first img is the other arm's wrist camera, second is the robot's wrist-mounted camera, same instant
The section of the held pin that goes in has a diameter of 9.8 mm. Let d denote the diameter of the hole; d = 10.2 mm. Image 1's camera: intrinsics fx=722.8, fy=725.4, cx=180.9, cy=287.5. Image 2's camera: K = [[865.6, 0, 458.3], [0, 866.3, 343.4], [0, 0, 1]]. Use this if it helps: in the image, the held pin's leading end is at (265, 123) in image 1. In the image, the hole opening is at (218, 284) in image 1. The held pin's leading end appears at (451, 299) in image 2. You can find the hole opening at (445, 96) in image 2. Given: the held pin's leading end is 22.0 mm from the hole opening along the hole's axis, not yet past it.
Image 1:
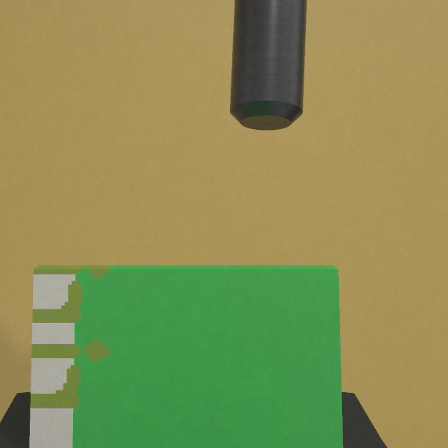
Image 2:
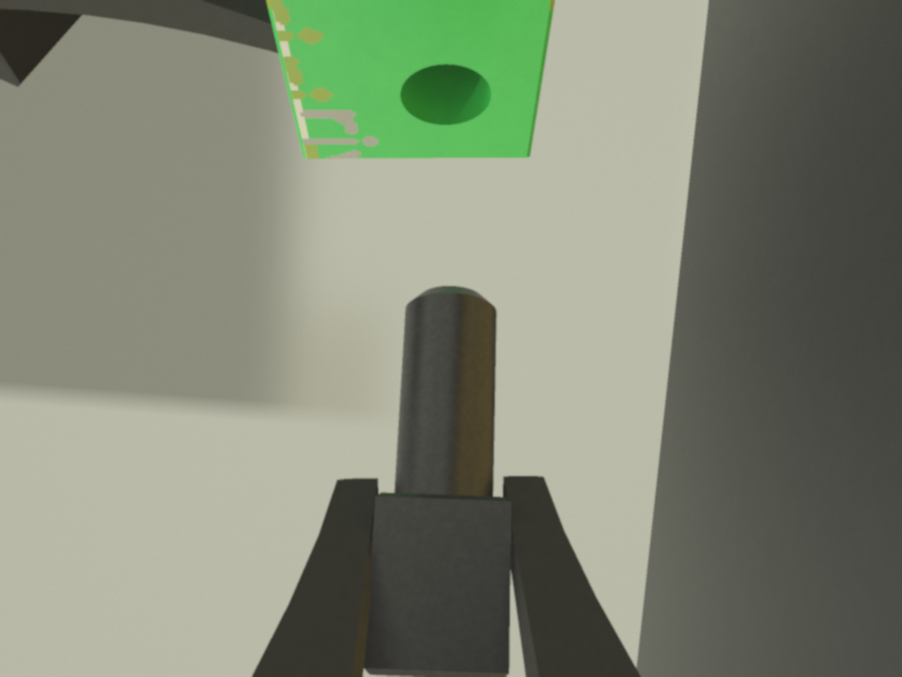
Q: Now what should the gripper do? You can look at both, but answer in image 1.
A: Swing the held pin's rear end 3° left and 3° away from the camera, pivoting on its tip. Move the held pin 6 mm left and 1 mm towards the camera. Then slide it straight in.
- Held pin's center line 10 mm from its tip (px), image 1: (268, 50)
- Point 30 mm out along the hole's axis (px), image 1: (217, 65)
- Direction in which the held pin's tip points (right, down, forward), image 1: [-0.05, 1.00, -0.06]
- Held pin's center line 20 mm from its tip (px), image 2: (444, 482)
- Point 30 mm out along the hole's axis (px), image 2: (450, 342)
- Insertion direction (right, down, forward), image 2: [-0.02, -0.91, 0.41]
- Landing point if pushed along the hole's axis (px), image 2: (448, 132)
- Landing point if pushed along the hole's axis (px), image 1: (267, 285)
